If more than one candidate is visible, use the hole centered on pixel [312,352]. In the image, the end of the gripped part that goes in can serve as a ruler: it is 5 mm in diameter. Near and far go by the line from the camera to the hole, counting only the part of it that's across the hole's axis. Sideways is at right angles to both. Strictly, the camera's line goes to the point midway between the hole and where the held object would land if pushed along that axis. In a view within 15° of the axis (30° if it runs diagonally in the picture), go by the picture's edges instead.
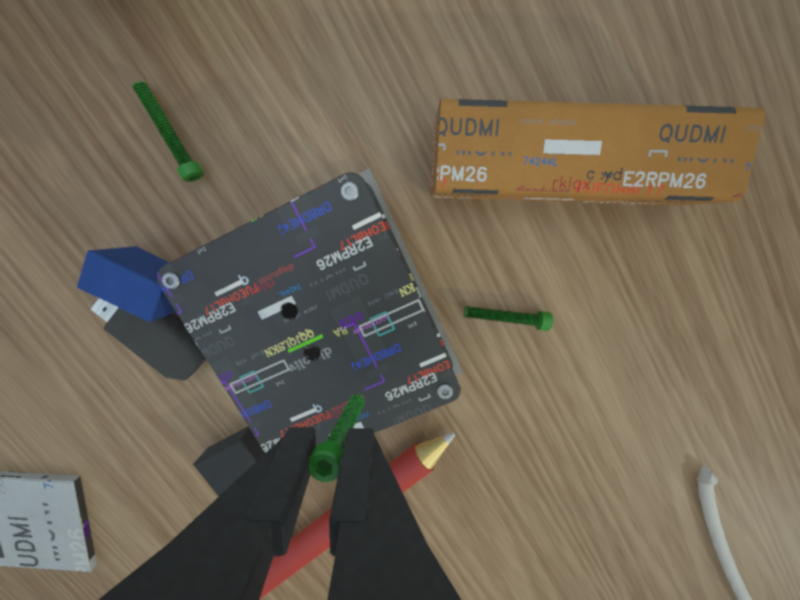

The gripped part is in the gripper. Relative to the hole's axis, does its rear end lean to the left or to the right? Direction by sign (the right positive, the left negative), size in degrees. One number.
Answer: -6

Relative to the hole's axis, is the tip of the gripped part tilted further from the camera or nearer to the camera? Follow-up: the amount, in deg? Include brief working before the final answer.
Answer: Tip at (357, 401)
30 mm back along its center line: (329, 457)
If it were straight, that would be at (338, 467)
The difference has a component of 5.2 px nearer to the camera
At about 3.7 px/mm, that's 5.2 / 3.7 = 1.4 mm
Its rear end leans asin(1.4 / 30) = 3° that way, so its tip points further from the camera
Final answer: 3 deg further

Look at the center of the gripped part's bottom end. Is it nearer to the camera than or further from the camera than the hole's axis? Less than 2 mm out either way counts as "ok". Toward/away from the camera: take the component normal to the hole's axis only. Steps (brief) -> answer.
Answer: Tip at (357, 401), hole at (312, 352)
Gap along the axis ≈ 9.2 mm
Pushed straight in, it lands at (361, 387)
Its miss has a component of 11.7 px further from the camera
Scale that way ≈ 2.66 px/mm
Offset = 11.7 / 2.66 = 4.4 mm
Final answer: further
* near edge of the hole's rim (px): (315, 345)
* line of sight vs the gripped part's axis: 28 deg
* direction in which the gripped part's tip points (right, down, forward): [0.10, -0.14, 0.99]
